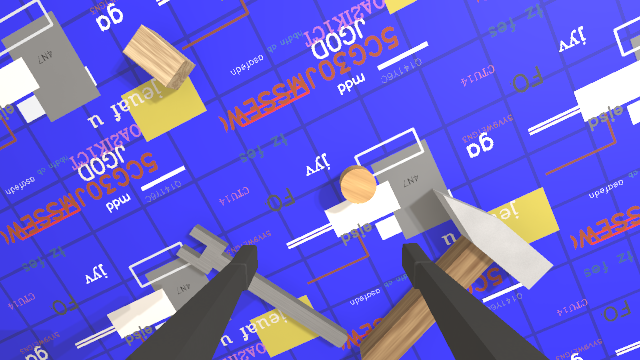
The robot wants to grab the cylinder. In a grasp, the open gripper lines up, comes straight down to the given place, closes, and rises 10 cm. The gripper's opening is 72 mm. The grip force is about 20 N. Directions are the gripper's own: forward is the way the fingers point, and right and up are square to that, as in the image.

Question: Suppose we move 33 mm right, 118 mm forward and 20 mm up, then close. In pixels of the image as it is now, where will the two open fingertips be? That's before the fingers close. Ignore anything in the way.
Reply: (324, 178) and (410, 177)

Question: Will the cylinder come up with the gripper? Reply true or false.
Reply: true

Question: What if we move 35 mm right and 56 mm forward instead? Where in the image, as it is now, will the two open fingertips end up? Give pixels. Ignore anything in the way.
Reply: (326, 223) and (435, 221)

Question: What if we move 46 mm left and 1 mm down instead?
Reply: (167, 259) and (310, 258)

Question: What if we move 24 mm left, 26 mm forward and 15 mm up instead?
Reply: (223, 214) and (349, 213)

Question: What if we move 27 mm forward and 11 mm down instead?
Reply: (267, 256) and (390, 255)

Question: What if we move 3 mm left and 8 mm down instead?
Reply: (252, 271) and (395, 270)

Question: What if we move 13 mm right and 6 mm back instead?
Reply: (282, 261) and (432, 259)

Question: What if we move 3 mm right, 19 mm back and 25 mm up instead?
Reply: (253, 220) and (420, 217)
